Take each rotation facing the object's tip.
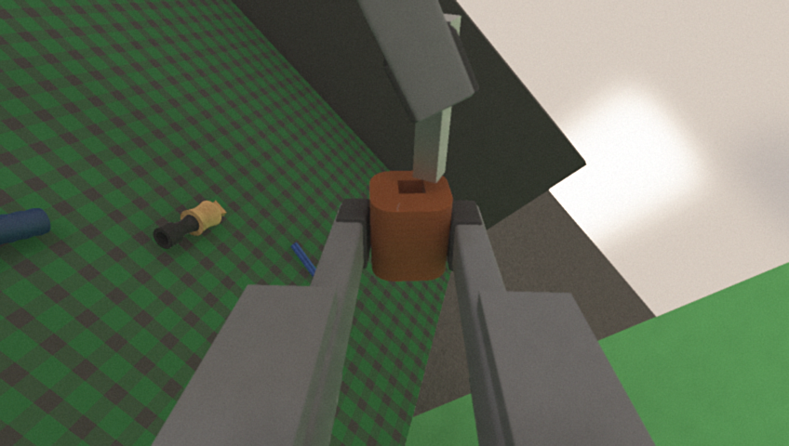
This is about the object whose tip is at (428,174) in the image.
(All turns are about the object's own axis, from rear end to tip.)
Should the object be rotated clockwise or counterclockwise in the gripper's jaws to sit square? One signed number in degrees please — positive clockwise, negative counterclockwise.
29
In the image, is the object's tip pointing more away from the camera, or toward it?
away
